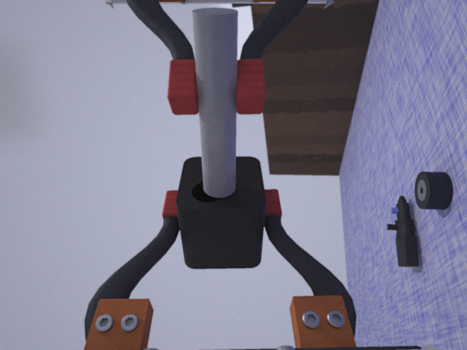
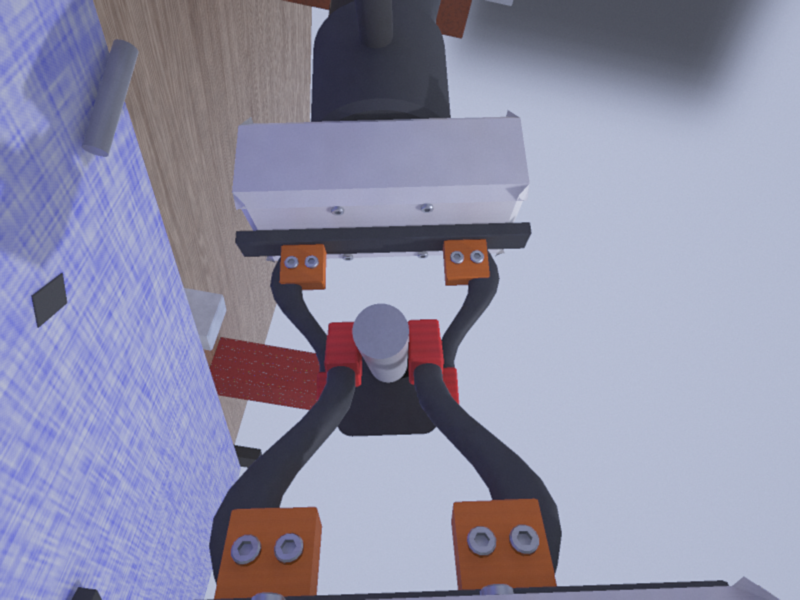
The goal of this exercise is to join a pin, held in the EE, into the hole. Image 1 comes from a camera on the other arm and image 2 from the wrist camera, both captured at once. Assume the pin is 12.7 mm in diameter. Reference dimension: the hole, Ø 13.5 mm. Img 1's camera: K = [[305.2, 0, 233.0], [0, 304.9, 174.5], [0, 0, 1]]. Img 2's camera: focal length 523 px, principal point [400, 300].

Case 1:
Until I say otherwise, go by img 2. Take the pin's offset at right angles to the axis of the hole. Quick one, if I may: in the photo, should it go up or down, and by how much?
Up, 1.8 mm
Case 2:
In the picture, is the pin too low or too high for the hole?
It's too low in the picture.
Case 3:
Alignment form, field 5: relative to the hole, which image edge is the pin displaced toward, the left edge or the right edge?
Left edge
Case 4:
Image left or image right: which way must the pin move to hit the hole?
Image right
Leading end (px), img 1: [219, 187]
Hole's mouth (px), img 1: [208, 191]
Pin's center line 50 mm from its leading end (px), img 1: [216, 57]
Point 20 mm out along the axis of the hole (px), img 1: [206, 147]
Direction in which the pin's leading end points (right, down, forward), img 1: [-0.01, 0.81, 0.59]
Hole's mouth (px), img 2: [400, 358]
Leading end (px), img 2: [388, 363]
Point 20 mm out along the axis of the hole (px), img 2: [400, 350]
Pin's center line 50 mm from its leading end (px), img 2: [382, 339]
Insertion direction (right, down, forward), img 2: [0.00, 0.24, 0.97]
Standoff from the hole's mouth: 0.6 mm
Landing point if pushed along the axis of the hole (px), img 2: [388, 363]
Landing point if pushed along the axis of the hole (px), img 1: [219, 188]
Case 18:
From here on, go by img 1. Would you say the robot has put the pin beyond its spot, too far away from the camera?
Yes
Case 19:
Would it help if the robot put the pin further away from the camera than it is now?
No
